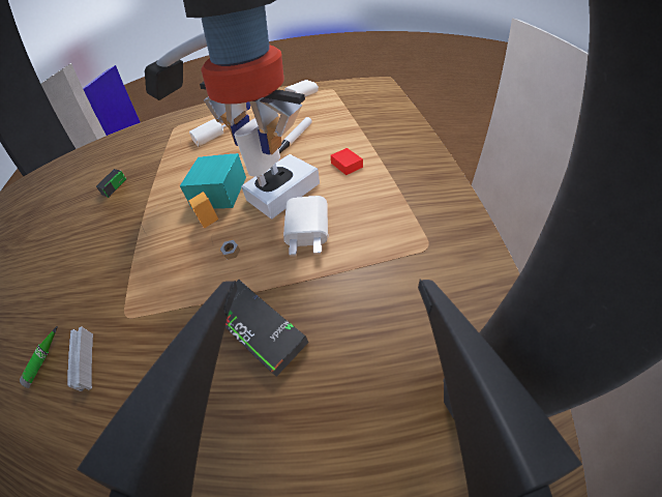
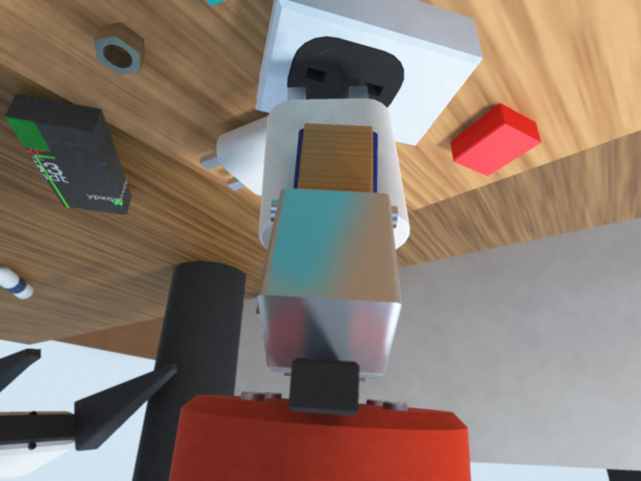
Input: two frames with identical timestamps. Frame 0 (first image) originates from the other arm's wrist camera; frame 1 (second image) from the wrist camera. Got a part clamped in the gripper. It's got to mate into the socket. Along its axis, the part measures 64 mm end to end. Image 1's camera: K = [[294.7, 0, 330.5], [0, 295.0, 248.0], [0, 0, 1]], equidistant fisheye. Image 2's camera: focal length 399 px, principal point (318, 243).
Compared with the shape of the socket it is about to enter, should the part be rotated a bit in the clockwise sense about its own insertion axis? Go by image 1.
Yes
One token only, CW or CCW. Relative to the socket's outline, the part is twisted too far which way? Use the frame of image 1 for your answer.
CCW
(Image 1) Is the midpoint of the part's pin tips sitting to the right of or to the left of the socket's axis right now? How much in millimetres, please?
4.6 mm left
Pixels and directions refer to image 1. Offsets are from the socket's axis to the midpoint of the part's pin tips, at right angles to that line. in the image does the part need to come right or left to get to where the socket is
right
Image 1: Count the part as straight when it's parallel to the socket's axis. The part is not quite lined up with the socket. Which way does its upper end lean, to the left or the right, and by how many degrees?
To the left, 2.6°
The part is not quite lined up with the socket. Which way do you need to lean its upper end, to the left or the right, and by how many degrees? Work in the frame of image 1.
To the right, 2.6°
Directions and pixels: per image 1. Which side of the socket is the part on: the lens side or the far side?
the lens side
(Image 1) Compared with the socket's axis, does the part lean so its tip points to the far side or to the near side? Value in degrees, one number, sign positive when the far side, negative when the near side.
-5.9
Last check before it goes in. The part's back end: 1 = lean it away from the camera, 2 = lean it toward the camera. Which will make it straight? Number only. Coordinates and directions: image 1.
2
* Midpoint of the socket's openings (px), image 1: (273, 178)
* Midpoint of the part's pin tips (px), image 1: (269, 179)
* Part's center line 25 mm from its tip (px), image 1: (262, 159)
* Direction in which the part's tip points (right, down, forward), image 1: [0.15, 0.66, 0.73]
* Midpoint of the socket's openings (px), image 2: (344, 82)
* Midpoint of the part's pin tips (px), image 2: (327, 90)
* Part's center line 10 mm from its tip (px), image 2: (328, 109)
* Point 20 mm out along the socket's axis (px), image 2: (345, 124)
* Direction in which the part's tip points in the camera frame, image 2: [-0.02, -0.84, 0.54]
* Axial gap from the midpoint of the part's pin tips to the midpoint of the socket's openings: 4.4 mm
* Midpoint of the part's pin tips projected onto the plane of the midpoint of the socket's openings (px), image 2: (327, 81)
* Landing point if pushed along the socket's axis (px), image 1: (270, 182)
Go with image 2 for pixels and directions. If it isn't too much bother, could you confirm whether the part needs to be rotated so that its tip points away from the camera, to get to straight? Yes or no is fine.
No
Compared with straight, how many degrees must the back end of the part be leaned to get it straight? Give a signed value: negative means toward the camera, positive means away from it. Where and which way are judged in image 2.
+6.0°
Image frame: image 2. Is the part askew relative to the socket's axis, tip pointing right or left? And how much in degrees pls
2.6° left
